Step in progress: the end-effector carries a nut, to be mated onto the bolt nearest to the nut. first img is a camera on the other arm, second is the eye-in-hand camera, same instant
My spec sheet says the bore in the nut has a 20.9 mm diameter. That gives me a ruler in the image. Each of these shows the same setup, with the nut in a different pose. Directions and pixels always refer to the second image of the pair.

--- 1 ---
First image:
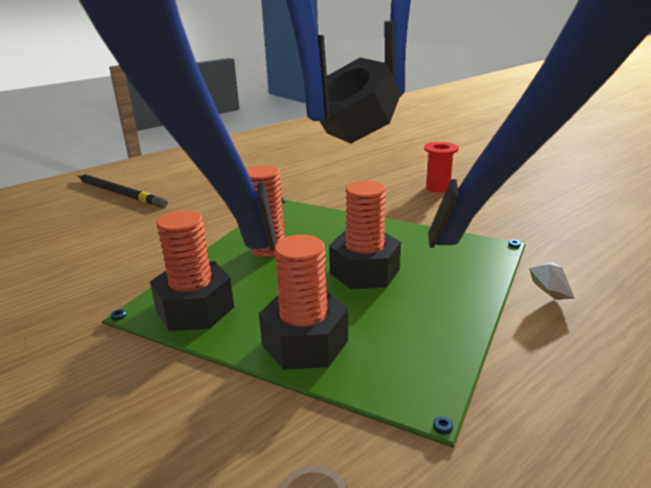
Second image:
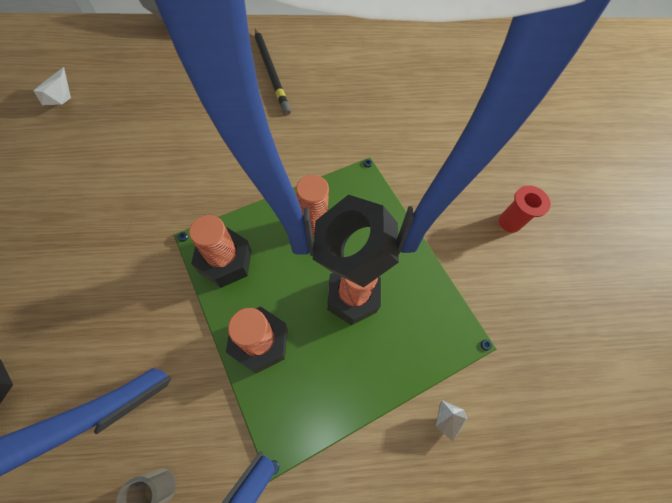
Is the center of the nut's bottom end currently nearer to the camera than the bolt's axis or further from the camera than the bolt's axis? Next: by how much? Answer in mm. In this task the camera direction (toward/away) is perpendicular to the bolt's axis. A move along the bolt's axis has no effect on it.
nearer, 2.1 mm
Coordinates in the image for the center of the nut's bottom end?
(364,248)
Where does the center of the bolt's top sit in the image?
(360,272)
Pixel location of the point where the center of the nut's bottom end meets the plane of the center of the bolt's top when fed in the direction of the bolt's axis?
(356,275)

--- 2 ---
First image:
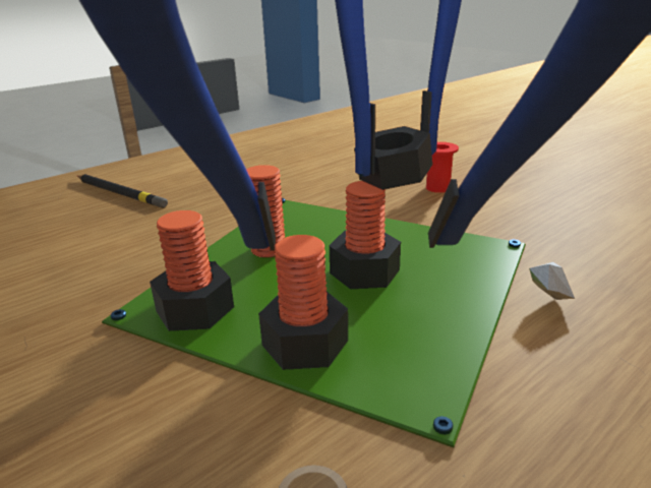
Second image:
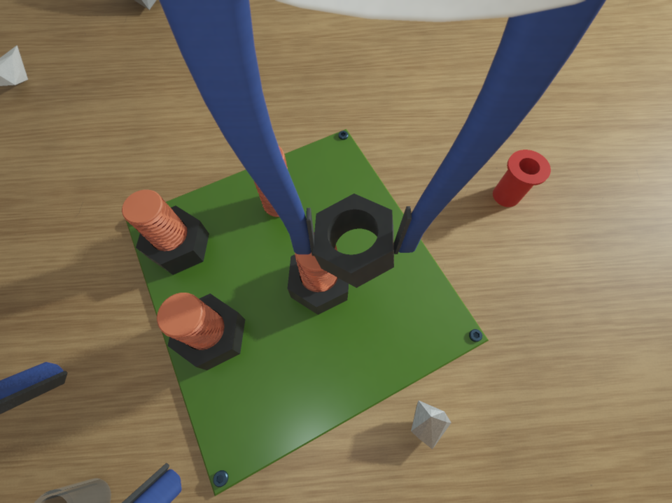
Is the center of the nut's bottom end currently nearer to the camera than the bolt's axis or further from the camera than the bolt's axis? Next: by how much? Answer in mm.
nearer, 0.8 mm
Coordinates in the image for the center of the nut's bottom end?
(357,249)
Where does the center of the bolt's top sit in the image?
(316,250)
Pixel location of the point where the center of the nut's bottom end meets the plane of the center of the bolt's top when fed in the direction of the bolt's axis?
(357,252)
